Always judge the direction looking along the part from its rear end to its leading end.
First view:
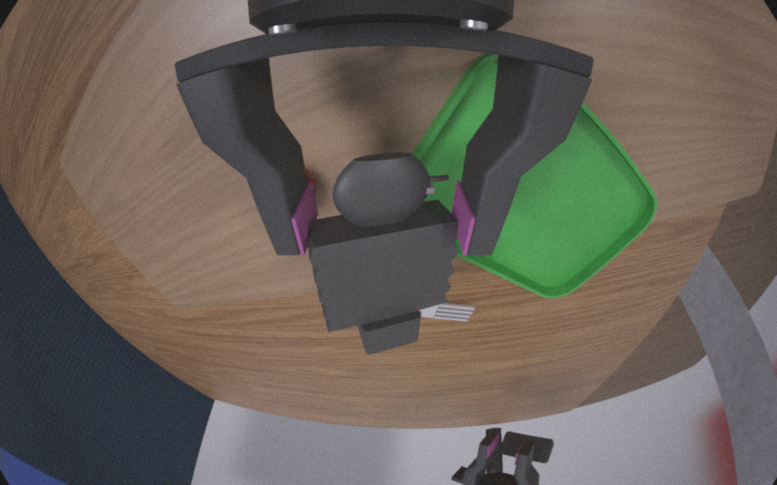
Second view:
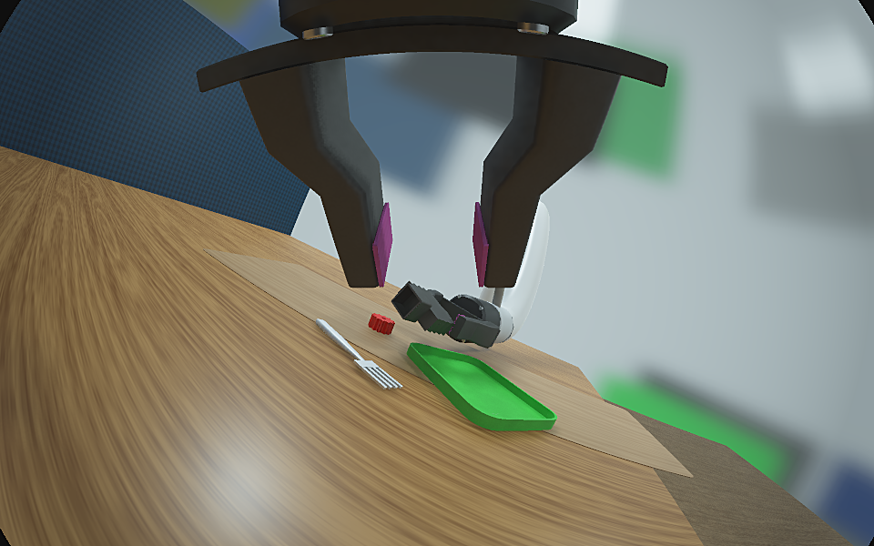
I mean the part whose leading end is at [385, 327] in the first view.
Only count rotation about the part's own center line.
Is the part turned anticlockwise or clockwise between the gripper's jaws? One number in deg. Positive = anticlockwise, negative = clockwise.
+18
